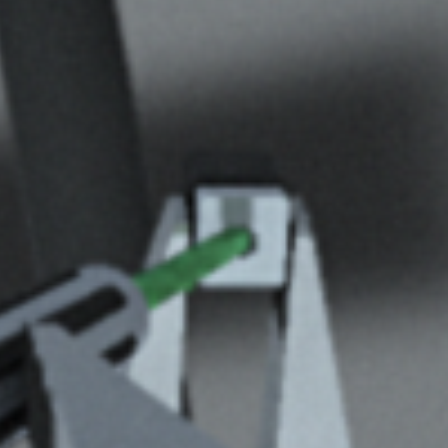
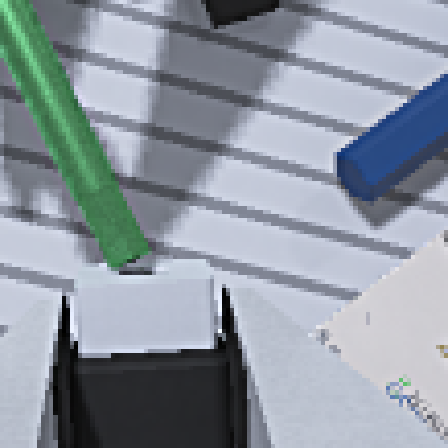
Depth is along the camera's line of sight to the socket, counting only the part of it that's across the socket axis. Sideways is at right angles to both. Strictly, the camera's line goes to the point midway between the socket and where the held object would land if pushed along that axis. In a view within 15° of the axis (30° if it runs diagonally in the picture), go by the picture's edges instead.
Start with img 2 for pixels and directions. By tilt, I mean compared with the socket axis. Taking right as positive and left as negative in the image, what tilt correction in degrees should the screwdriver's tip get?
-23°
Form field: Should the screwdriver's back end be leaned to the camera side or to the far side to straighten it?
The back end should be leaned 5° to the camera side.
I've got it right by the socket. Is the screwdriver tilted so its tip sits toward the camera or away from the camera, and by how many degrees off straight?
Tip toward the camera, 5°
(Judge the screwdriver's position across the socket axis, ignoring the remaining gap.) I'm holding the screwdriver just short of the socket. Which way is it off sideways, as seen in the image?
Left.
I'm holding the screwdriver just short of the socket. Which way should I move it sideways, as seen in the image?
Right.
